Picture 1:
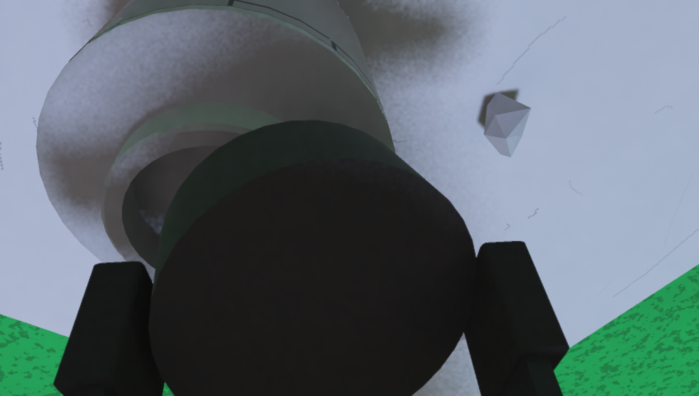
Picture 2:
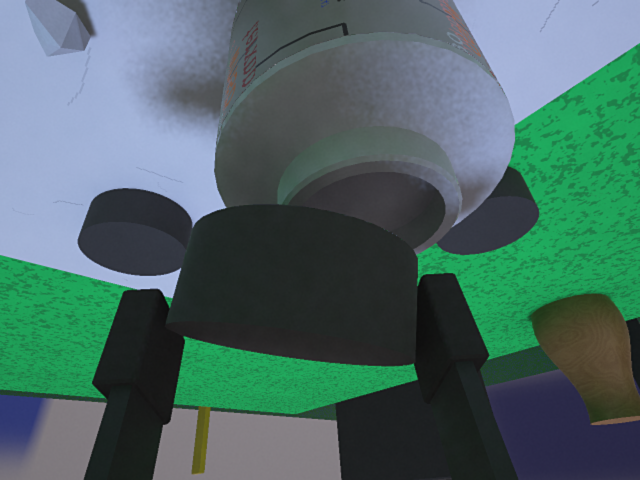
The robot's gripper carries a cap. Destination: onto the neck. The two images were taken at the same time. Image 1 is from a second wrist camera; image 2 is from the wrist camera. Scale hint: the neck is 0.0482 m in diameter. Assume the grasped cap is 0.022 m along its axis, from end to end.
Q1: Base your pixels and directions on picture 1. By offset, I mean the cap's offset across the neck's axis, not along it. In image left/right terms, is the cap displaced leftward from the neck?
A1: No
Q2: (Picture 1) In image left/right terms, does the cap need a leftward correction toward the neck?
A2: Yes
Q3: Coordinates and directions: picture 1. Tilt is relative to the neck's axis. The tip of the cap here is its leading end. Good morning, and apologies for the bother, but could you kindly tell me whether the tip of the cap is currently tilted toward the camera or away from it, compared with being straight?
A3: Away
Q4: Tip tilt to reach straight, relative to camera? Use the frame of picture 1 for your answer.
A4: 13° toward the camera.
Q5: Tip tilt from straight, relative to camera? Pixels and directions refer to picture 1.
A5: 13° away from the camera.
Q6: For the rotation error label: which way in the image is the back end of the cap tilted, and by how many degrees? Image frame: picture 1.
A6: Right, 8°
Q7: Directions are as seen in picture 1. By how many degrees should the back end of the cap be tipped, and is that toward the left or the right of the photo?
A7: 8°, toward the left.
